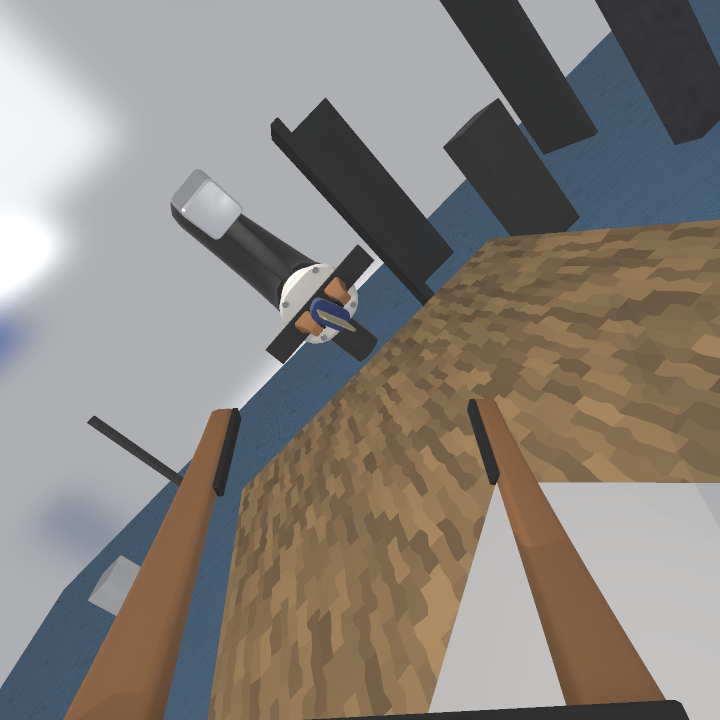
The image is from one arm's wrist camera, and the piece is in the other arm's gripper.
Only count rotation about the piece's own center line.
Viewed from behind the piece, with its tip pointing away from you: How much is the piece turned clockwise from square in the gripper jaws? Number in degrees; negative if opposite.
18.6
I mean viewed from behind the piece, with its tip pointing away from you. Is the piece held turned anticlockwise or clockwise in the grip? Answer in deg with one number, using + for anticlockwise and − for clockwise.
-18.6
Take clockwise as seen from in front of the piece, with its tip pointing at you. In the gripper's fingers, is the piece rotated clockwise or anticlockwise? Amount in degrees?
18.6 deg anticlockwise
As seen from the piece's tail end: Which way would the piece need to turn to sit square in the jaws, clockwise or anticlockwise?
anticlockwise
